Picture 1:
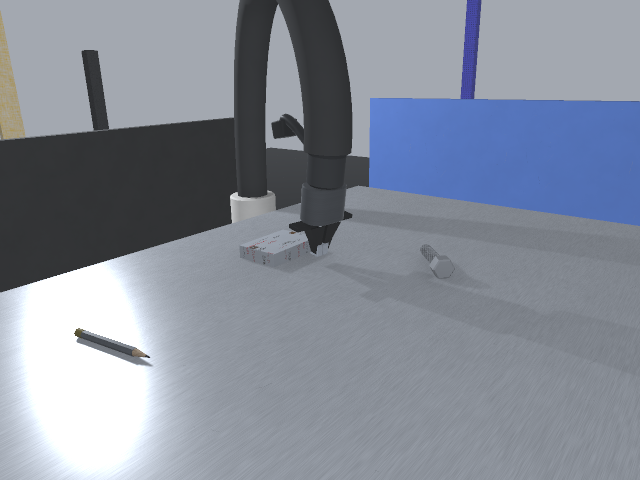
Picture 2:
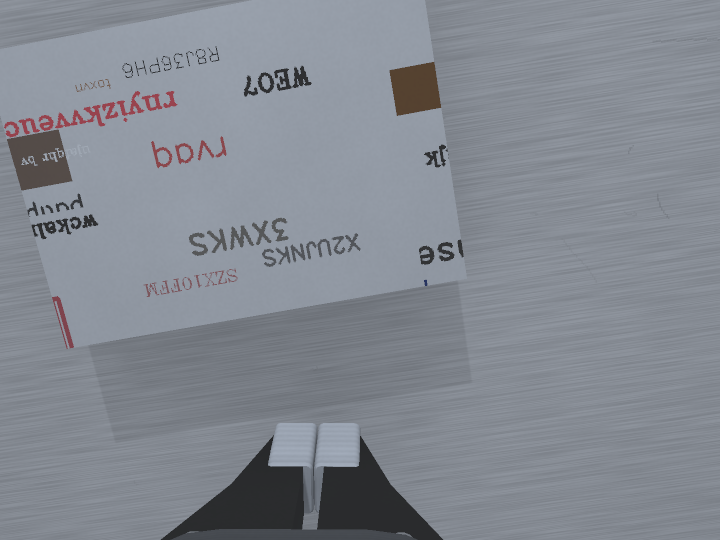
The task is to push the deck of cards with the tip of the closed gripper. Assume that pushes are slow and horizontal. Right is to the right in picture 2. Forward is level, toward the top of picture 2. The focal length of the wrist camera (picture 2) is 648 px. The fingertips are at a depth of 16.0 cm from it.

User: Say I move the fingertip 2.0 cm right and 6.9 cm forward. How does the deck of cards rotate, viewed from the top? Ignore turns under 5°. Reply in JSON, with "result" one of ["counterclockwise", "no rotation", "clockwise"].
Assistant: {"result": "counterclockwise"}

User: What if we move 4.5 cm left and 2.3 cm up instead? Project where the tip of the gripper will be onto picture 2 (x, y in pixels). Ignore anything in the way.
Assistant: (96, 497)
